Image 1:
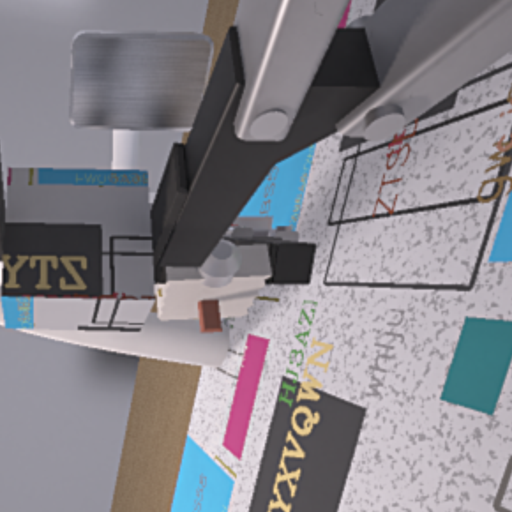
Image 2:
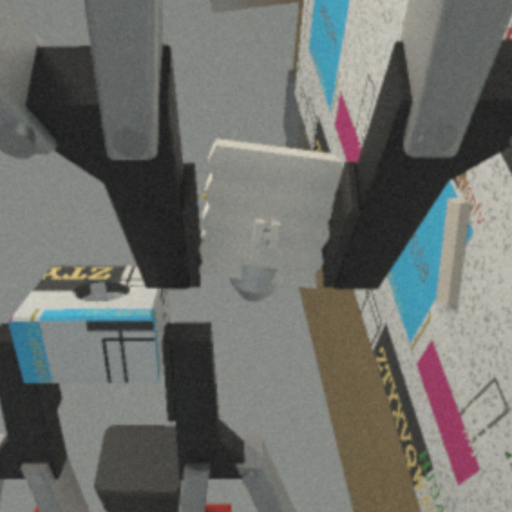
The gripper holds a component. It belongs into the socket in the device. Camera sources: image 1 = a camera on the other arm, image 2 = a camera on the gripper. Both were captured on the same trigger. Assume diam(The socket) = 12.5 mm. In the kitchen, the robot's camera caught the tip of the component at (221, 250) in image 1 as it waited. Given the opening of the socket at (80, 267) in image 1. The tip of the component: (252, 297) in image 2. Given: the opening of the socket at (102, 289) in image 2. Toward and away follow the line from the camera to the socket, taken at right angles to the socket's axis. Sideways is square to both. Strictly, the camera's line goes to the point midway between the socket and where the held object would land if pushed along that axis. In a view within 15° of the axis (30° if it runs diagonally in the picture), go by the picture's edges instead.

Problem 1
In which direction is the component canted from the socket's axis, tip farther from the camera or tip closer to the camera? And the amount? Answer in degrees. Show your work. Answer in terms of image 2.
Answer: Tip at (252, 297)
20 mm back along its center line: (268, 202)
If it were straight, that would be at (255, 202)
The difference has a component of 0.4 px closer to the camera
At about 1.48 px/mm, that's 0.4 / 1.48 = 0.3 mm
Its rear end leans asin(0.3 / 20) = 1° that way, so its tip points farther from the camera
Answer: 1 degree farther
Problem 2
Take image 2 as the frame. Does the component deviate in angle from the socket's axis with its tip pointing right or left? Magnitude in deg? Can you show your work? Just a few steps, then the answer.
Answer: Tip at (252, 297)
20 mm back along its center line: (268, 202)
If it were straight, that would be at (255, 202)
The difference has a component of 12.7 px right
At about 5.02 px/mm, that's 12.7 / 5.02 = 2.5 mm
Its rear end leans asin(2.5 / 20) = 7° that way, so its tip points left
Answer: 7 degrees left
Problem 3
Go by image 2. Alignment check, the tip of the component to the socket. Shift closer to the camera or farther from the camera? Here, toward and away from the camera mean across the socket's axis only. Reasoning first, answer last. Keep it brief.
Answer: Image 2: tip at (252, 297), socket at (102, 289)
Image 1: tip at (221, 250), socket at (80, 267)
Let g be the gap along the axis, d the offset away from image 2's camera, and s the offset to the right in image 2
s ≈ 33.5 mm
In image 2 it looks -4.7 mm out along the axis: 0.93 g + 0.36 d - 0.05 s = -4.7
In image 1 it looks -8.7 mm out along the axis: 0.52 g + 0.85 d - 0.04 s = -8.7
Solving: g = 0.1 mm, d = -8.7 mm
Answer: farther
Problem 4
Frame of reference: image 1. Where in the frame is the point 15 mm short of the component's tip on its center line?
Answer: (209, 281)
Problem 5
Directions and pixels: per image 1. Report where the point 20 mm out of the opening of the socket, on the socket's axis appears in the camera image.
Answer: (74, 305)
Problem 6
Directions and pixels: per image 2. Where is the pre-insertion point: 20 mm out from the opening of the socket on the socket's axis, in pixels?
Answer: (90, 199)
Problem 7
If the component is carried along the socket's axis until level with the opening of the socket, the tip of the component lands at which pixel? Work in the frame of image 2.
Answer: (252, 299)
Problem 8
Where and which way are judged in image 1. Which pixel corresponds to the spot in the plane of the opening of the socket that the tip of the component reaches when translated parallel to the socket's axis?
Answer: (222, 249)
